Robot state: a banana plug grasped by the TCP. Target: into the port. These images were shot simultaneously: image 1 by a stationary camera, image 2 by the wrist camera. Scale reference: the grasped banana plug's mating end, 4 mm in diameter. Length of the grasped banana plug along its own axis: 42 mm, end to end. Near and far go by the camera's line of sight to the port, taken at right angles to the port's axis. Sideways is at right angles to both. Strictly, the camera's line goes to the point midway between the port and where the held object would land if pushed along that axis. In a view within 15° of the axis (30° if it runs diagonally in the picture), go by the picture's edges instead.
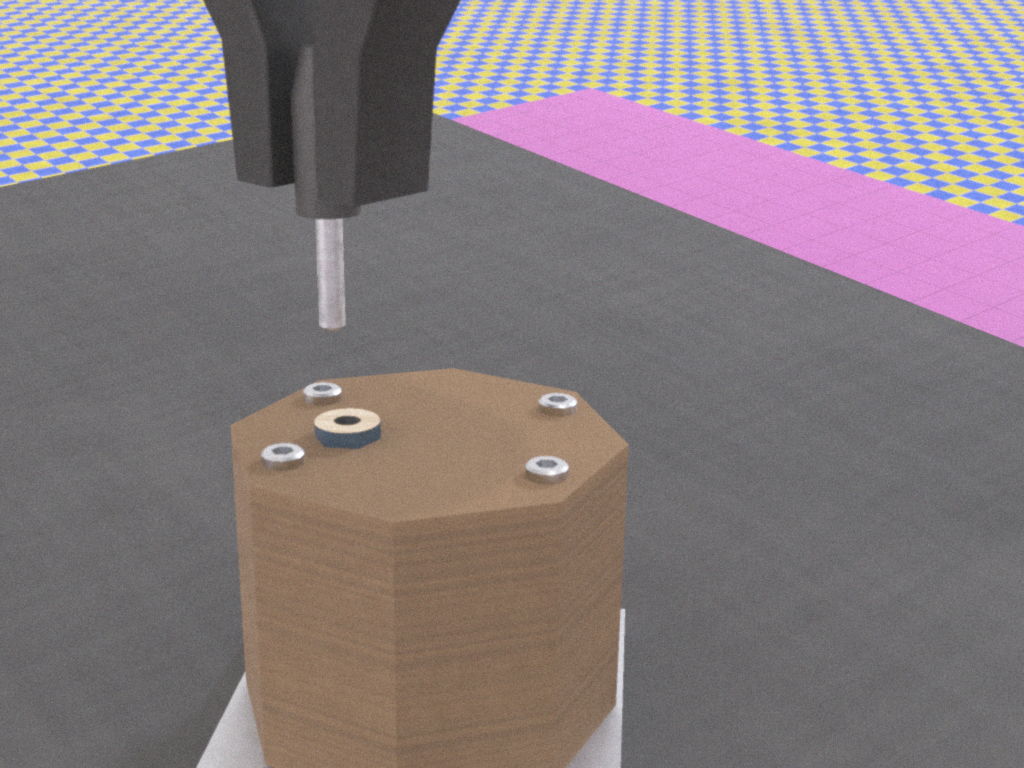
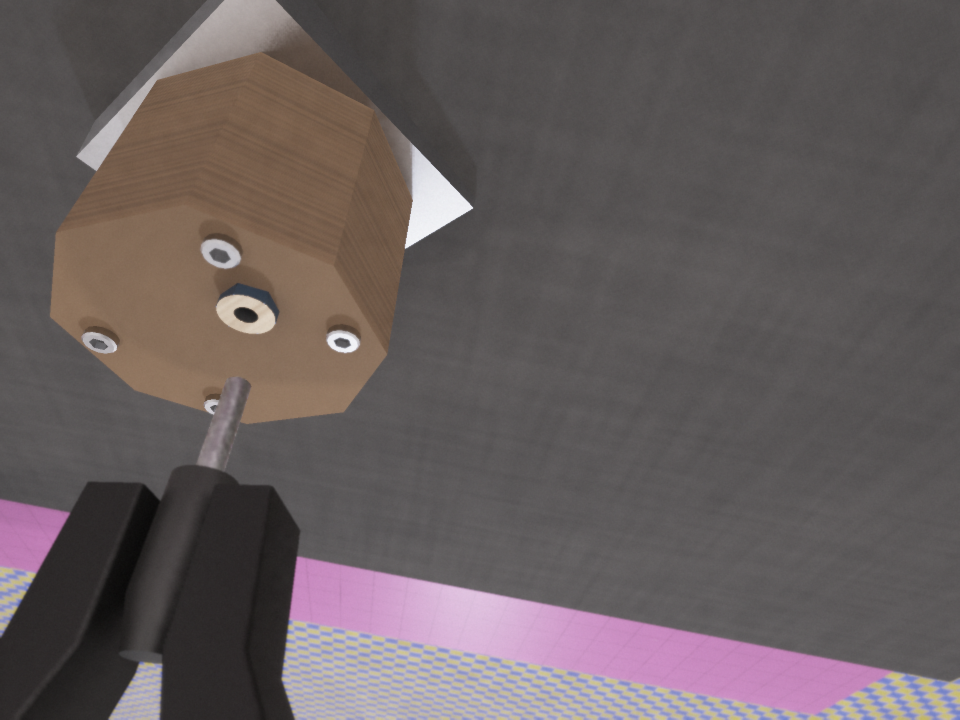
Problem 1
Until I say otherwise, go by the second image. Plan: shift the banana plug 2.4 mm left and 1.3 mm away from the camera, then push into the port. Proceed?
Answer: Yes. It's already straight, so go ahead.
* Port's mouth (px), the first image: x=347, y=420
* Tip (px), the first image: x=332, y=328
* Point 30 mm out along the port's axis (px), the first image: x=341, y=230
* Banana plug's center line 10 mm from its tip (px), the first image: x=330, y=264
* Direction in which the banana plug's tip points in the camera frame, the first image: [-0.01, 0.94, 0.35]
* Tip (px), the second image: x=239, y=381
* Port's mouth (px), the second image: x=246, y=315
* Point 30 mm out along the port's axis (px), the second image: x=192, y=466
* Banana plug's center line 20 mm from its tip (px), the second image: x=201, y=493
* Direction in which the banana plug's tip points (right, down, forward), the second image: [0.05, -0.78, 0.62]
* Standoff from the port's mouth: 14.4 mm
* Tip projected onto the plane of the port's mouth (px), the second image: x=261, y=315
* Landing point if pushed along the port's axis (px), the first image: x=335, y=416
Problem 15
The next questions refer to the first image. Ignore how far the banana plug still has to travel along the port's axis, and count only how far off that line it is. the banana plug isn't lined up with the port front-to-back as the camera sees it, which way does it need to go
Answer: forward, toward the camera
